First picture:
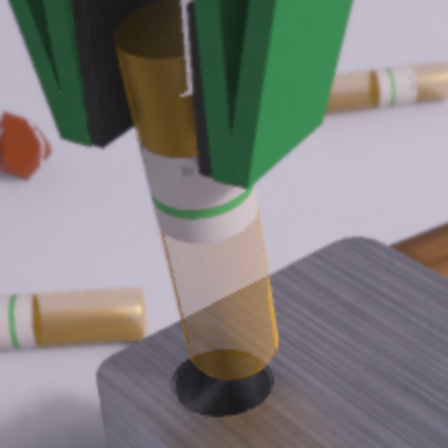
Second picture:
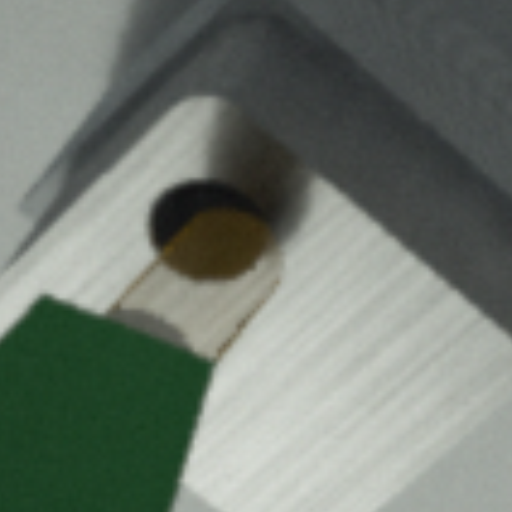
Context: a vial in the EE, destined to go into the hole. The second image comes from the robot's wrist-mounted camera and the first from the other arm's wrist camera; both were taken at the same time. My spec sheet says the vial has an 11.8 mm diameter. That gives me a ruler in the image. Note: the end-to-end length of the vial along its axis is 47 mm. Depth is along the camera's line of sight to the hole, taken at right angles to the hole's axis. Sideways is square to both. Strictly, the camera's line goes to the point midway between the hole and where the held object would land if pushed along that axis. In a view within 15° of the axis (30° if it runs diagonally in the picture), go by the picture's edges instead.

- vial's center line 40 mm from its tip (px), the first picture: [183, 85]
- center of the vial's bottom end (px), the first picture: [234, 349]
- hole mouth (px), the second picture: [206, 231]
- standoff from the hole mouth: 2.4 mm
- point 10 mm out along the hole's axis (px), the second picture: [181, 280]
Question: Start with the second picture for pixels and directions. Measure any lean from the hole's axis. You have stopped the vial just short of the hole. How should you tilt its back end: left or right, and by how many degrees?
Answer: Right, 9°
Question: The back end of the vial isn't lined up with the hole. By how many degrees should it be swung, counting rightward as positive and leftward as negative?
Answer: +9°
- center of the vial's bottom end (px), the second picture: [235, 254]
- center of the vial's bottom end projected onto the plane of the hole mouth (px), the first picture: [235, 363]
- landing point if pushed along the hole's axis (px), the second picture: [240, 242]
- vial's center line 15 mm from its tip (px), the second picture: [176, 321]
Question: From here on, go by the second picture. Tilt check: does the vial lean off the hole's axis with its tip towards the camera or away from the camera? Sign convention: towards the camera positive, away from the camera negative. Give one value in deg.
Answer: 0
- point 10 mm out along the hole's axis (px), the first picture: [217, 319]
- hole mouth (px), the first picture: [222, 381]
